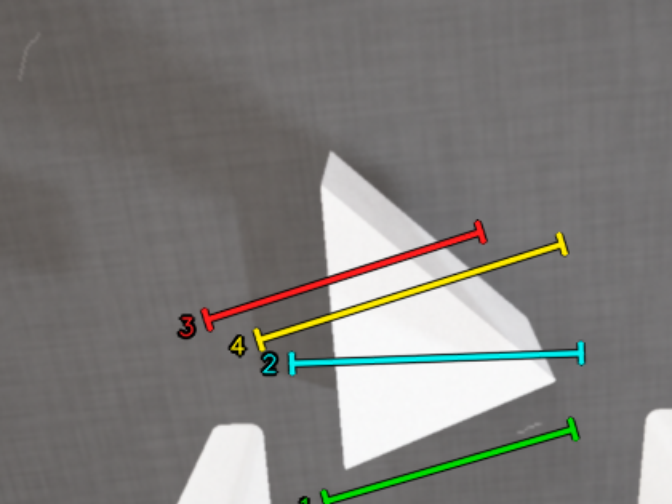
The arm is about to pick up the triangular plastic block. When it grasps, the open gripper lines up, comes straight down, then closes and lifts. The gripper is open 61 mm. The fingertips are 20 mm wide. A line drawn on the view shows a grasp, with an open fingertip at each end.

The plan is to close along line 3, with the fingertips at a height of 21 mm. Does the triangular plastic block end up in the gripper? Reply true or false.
true
